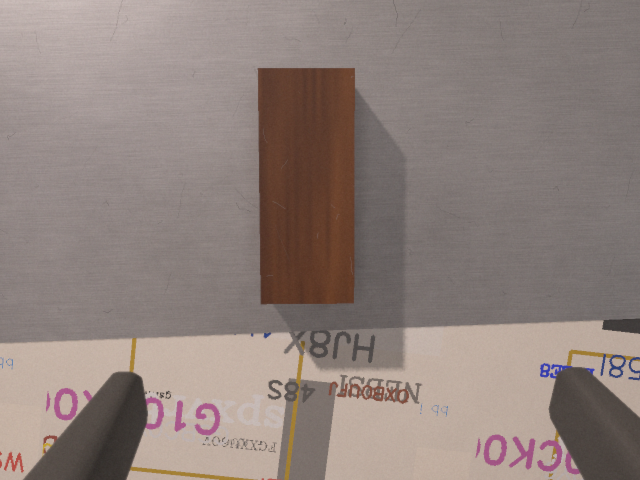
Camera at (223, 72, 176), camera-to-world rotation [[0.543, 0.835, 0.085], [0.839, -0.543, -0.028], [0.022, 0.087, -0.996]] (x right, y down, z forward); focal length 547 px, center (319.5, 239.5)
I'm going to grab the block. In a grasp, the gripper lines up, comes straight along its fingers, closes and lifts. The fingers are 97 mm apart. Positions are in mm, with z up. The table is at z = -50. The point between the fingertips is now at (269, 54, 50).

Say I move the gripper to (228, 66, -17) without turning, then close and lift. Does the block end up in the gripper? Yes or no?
No

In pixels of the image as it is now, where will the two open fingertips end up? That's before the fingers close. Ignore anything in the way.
(163, 214) and (437, 213)

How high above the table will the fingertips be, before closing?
33 mm

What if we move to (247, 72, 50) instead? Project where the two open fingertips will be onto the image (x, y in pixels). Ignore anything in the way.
(155, 278) and (569, 276)
